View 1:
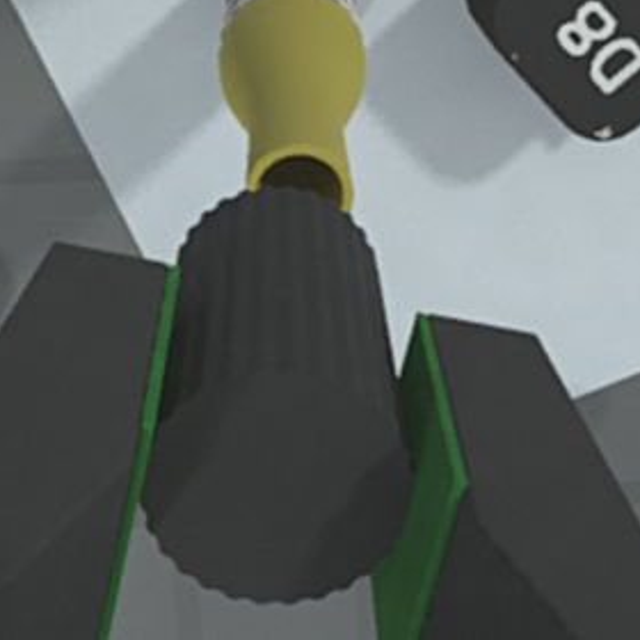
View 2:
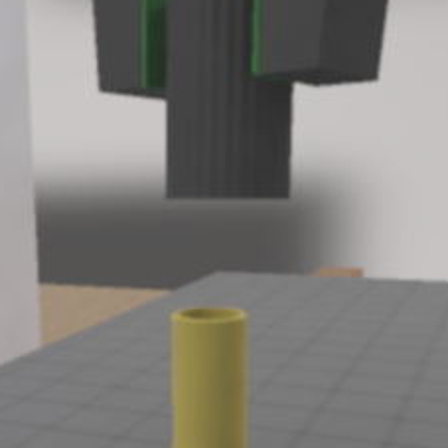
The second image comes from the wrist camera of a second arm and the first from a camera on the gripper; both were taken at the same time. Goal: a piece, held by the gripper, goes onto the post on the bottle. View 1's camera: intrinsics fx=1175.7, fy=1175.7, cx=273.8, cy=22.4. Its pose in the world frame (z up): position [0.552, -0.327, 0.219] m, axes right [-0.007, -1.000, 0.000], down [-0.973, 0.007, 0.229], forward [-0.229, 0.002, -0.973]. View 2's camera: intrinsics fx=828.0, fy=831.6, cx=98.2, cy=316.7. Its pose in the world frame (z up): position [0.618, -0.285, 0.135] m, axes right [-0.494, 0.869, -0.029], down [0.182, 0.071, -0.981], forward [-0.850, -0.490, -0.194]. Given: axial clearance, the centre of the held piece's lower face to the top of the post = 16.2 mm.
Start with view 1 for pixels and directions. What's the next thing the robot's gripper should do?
Tilt the piece's back end 3.0 degrees towards the camera, pivoting on its leading end. Move the piece 2.3 mm right and 0.9 mm towards the camera. Then push it straight on.
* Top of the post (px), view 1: (299, 196)
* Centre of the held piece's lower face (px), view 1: (276, 279)
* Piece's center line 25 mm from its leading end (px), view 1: (276, 473)
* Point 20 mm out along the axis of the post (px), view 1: (304, 289)
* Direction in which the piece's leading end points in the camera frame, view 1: [0.00, -0.28, 0.96]
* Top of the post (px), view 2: (209, 313)
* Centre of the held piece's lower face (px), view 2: (226, 198)
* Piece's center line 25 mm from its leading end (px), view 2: (230, 10)
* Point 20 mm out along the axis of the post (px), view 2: (208, 171)
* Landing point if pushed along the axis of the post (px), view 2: (226, 313)
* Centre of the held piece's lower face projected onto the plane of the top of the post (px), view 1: (275, 206)
